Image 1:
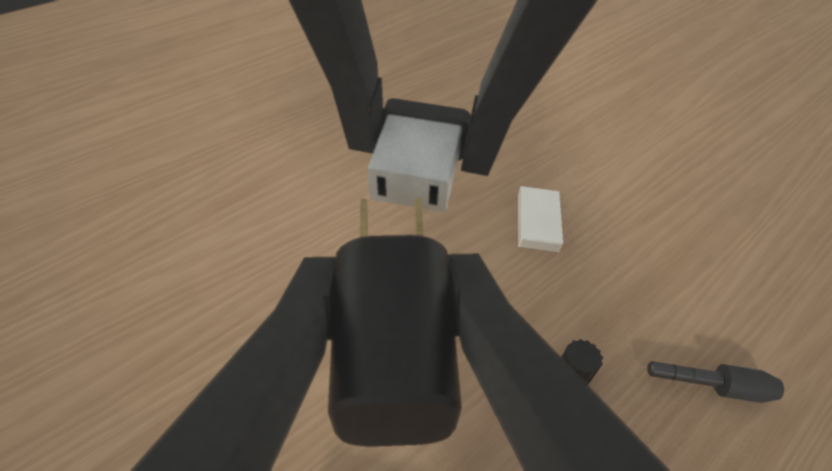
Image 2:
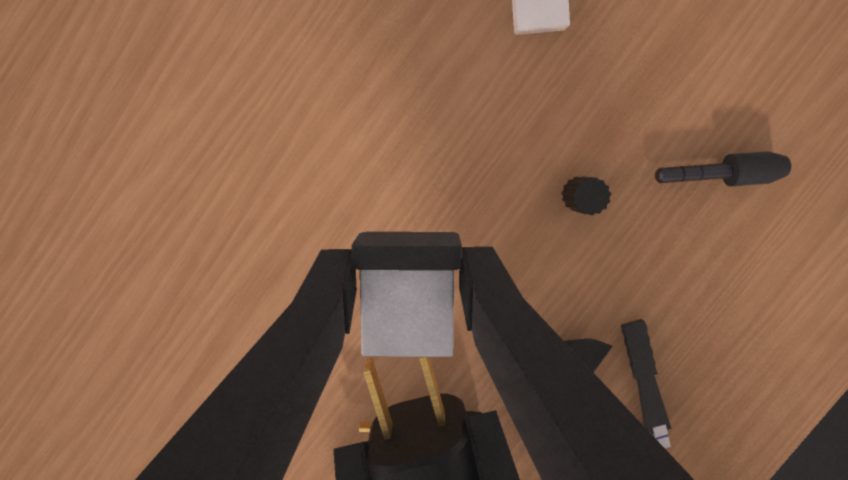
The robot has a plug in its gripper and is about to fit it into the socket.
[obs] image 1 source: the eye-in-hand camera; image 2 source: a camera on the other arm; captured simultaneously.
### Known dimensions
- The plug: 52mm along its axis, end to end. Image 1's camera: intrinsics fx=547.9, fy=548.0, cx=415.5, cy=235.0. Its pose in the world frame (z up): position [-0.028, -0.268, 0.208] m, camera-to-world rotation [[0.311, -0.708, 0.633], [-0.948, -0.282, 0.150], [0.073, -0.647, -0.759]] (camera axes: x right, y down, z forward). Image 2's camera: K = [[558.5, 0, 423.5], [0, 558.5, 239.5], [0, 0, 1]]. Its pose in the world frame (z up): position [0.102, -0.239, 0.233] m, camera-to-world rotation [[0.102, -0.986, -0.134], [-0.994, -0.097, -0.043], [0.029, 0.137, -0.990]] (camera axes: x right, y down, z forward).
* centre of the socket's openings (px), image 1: [407, 190]
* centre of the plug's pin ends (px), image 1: [391, 205]
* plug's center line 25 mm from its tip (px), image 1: [392, 297]
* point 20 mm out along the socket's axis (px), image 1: [386, 258]
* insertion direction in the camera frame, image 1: [0.21, -0.79, 0.58]
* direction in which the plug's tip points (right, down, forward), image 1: [-0.04, -0.81, 0.58]
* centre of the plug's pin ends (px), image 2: [394, 356]
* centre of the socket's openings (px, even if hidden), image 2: [408, 345]
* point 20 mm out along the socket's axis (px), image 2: [409, 427]
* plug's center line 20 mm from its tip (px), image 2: [417, 434]
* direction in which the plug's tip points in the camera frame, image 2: [-0.26, -0.94, -0.22]
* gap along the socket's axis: 3.6 mm
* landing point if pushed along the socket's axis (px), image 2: [394, 341]
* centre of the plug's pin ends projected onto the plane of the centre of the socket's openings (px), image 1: [394, 194]

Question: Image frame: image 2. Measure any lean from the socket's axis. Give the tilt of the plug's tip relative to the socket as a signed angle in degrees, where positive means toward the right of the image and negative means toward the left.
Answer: -15°

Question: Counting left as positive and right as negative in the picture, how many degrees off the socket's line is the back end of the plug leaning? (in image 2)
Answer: -15°

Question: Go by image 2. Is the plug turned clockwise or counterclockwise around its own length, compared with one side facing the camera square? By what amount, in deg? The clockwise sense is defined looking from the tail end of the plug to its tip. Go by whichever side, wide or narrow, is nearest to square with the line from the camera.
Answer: 10° counterclockwise

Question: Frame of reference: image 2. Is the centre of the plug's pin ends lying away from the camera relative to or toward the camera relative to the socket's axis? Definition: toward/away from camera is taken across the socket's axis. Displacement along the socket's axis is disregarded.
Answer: away

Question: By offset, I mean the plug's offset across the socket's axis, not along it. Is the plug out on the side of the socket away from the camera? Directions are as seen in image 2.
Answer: Yes

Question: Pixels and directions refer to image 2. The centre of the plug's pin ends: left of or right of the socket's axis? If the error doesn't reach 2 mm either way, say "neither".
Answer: left

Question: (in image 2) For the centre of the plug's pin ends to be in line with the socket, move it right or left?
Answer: right

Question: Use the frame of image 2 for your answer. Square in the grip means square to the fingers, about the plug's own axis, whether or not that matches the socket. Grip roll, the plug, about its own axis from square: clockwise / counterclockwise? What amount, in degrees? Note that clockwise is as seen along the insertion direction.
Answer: 0°
